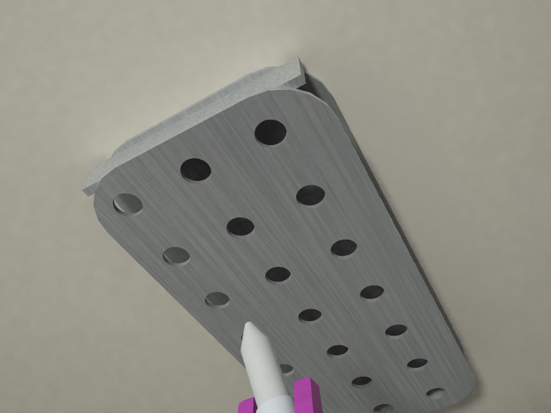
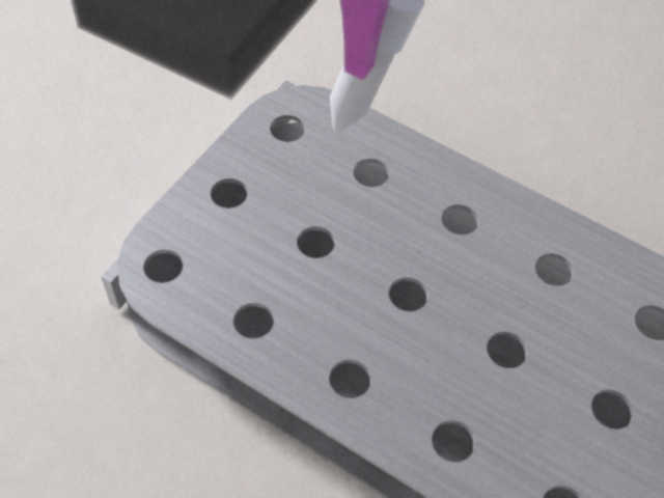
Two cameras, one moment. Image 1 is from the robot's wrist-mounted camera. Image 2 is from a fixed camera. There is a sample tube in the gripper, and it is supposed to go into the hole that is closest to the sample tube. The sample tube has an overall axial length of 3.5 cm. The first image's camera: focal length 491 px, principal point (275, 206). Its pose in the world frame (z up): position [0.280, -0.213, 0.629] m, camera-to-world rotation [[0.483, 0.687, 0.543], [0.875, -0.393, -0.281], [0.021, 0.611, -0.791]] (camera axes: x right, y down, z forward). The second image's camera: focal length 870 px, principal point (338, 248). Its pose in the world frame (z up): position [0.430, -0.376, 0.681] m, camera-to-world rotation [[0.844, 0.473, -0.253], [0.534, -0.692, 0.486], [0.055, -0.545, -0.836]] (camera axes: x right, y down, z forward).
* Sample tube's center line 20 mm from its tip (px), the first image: (269, 388)
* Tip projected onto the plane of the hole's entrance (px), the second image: (328, 236)

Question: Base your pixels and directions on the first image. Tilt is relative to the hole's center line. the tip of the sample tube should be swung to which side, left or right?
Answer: right

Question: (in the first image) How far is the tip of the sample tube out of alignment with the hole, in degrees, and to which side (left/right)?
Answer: 16 degrees, left
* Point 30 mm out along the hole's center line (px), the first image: (236, 294)
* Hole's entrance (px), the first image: (240, 228)
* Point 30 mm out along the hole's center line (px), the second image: (320, 166)
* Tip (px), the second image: (337, 128)
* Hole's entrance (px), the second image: (315, 242)
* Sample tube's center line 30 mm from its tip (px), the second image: (389, 15)

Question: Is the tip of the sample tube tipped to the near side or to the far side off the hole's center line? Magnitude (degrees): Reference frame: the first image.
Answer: Near side, 1°
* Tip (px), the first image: (248, 324)
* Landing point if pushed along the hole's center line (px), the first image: (251, 228)
